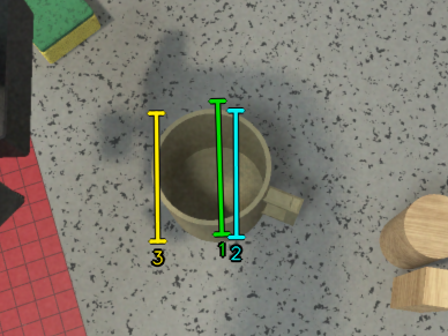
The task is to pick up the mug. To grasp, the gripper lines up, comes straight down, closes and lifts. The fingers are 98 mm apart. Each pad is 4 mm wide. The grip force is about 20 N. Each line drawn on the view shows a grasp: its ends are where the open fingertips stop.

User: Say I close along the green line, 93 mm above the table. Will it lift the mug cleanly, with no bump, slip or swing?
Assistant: No
